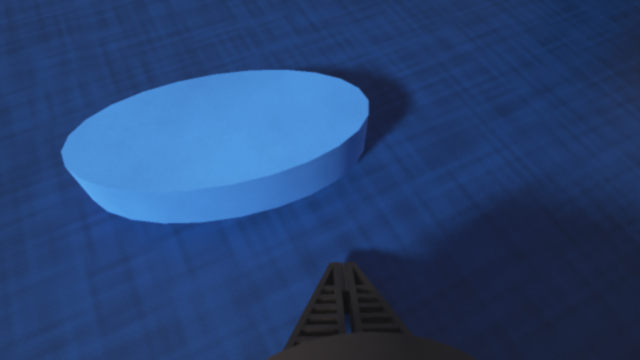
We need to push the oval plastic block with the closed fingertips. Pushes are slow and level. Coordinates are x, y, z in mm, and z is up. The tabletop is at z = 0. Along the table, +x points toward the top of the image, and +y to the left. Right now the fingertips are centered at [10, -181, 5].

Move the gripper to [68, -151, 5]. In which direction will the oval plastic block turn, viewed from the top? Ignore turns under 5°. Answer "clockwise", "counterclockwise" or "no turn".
counterclockwise
